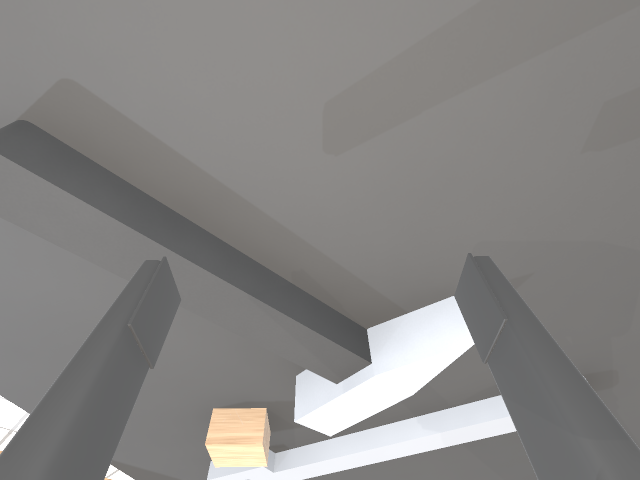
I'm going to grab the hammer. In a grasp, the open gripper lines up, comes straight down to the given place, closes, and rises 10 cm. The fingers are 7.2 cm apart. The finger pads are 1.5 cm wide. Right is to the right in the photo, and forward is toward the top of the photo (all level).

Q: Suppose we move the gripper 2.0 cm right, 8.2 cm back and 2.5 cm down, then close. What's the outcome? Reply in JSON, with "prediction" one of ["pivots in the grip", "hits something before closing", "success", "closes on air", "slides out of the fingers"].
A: {"prediction": "success"}

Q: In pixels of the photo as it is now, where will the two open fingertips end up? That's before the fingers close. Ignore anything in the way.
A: (283, 372) and (442, 370)

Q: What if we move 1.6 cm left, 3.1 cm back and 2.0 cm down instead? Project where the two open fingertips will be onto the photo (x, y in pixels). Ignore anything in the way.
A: (168, 304) and (375, 301)

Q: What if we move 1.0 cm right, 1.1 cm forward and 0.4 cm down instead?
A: (209, 233) and (509, 230)

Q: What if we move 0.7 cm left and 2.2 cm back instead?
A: (170, 335) and (418, 332)

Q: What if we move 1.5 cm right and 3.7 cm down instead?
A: (253, 201) and (467, 199)

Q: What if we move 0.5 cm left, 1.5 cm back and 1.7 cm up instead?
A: (144, 375) and (446, 370)

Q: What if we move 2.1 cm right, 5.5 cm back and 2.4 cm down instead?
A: (280, 337) and (459, 334)
